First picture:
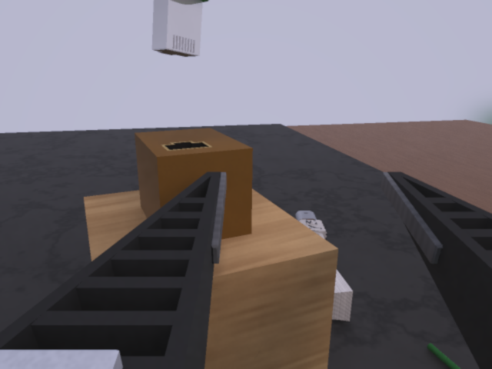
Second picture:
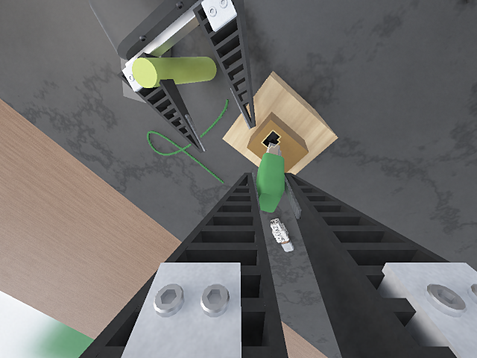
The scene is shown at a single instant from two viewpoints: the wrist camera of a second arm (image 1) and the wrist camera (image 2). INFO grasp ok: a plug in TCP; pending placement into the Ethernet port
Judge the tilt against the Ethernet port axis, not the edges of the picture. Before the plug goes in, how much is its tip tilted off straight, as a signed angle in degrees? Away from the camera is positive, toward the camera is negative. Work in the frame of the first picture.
-6°
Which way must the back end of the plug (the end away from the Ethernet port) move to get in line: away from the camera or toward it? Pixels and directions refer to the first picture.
Toward it
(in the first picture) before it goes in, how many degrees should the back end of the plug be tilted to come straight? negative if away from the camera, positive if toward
+6°
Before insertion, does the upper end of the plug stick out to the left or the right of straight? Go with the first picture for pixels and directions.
right
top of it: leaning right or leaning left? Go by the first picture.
right
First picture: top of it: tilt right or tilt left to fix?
left
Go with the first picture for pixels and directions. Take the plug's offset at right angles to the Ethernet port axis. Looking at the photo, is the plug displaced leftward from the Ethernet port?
Yes
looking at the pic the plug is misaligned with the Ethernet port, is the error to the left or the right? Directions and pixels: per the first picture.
to the left
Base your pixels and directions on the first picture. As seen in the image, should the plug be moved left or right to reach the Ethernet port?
Right
